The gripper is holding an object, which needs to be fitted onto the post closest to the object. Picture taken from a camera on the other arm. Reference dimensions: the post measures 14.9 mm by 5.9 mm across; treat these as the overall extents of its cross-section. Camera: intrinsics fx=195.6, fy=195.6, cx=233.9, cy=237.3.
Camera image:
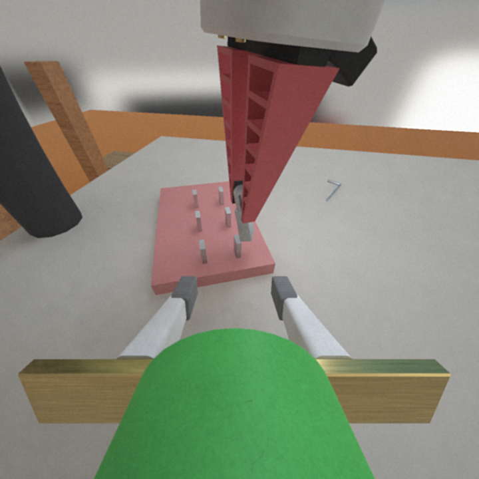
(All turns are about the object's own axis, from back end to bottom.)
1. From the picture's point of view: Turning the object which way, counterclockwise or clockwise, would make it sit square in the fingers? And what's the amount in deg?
29.5° counterclockwise
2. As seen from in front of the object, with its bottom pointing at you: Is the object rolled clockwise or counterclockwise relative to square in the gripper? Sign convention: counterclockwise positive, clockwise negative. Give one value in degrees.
29.5
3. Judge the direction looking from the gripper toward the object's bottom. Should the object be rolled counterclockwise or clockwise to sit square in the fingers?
Counterclockwise
